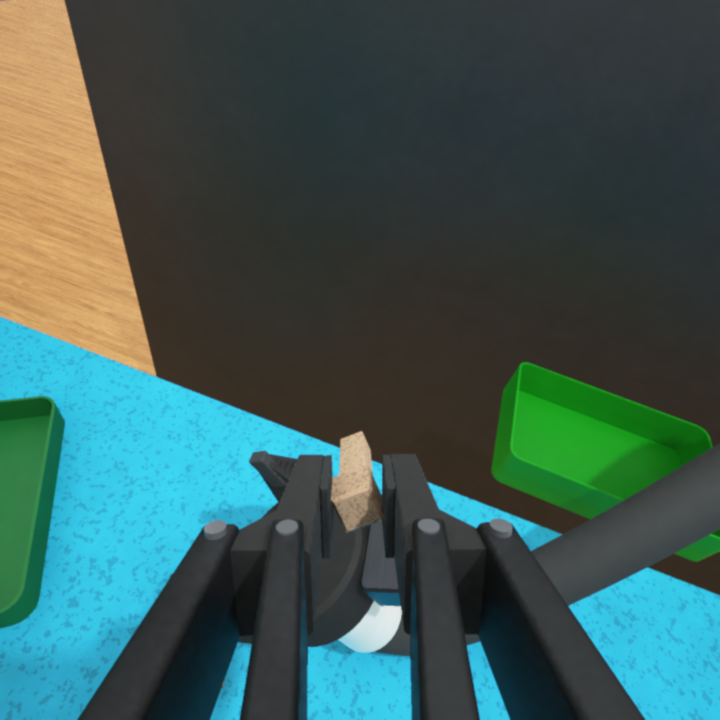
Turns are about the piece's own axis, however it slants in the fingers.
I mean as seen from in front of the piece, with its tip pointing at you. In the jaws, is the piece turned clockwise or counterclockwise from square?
Clockwise

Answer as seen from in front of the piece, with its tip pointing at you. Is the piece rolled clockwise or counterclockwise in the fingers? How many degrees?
Clockwise, 22°

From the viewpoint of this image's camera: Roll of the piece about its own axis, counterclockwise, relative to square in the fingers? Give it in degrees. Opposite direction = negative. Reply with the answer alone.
22
